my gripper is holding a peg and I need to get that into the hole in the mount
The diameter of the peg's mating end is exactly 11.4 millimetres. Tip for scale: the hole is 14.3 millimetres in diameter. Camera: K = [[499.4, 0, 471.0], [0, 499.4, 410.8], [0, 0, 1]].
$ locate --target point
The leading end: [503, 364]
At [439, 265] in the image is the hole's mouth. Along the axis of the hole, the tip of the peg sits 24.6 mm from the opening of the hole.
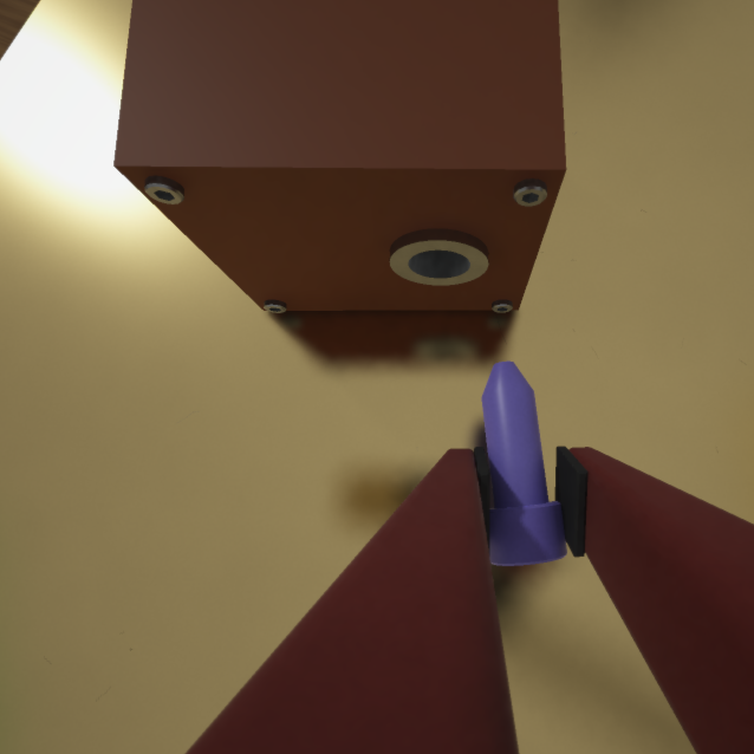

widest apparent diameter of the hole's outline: 62 px
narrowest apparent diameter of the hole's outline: 28 px
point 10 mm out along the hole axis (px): [439, 306]
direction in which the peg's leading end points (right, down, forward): [-0.11, -0.98, 0.16]
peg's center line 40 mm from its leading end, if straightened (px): [508, 554]
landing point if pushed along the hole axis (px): [501, 258]

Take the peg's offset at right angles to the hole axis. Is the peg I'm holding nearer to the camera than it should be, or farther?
It's nearer than it should be.

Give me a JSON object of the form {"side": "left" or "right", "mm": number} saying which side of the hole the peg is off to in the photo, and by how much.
{"side": "right", "mm": 14.1}

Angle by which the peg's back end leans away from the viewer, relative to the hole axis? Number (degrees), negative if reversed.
0
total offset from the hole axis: 14.4 mm
